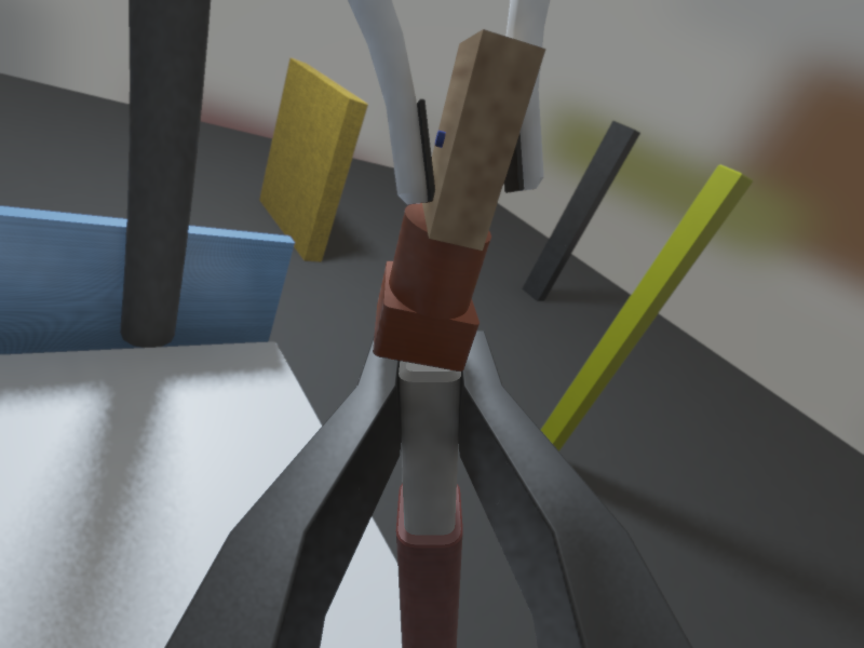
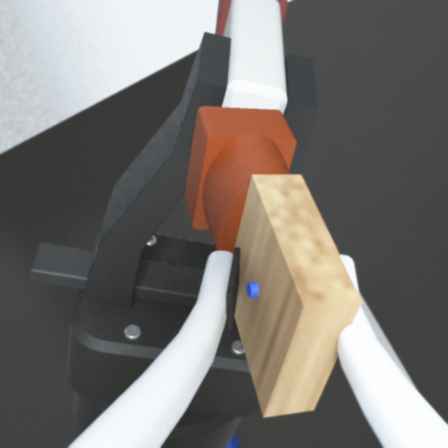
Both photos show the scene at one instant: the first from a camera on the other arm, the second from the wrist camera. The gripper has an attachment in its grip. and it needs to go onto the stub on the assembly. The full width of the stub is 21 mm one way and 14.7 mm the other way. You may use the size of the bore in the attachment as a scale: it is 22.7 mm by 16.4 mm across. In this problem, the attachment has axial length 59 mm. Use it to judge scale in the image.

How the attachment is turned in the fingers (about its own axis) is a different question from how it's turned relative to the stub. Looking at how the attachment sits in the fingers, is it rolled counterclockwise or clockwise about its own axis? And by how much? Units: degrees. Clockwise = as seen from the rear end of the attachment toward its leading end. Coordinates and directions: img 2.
12° clockwise
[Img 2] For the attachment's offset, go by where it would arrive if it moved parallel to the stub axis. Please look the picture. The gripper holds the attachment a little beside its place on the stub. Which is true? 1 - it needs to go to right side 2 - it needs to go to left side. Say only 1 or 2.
1
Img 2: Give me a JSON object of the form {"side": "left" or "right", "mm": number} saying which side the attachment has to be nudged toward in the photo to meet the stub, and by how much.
{"side": "right", "mm": 3.9}
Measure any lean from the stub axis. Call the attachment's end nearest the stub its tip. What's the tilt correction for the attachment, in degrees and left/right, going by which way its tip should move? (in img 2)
14° right
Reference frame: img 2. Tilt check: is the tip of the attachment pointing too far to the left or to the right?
left
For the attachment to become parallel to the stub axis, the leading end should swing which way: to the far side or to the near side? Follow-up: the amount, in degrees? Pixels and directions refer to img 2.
1° to the far side
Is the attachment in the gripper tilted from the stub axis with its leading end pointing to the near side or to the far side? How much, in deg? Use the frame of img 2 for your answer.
1° to the near side
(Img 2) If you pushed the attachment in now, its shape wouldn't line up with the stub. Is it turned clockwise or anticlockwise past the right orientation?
It's turned anticlockwise past it.
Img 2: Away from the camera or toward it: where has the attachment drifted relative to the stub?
Away from it
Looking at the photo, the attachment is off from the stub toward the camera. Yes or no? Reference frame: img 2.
No
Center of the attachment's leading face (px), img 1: (416, 334)
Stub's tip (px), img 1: (430, 351)
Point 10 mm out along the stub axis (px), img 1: (430, 315)
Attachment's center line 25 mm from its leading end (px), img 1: (445, 232)
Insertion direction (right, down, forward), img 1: [0.00, 0.88, 0.48]
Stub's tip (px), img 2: (249, 125)
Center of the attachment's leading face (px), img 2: (231, 154)
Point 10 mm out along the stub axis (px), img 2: (248, 149)
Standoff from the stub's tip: 7.1 mm
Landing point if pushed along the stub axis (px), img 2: (232, 137)
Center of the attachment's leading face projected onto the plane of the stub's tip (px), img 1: (417, 360)
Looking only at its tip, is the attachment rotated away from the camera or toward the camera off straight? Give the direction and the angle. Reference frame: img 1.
Toward the camera, 2°
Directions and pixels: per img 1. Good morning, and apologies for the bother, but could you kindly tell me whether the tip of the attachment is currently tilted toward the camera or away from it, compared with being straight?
Toward
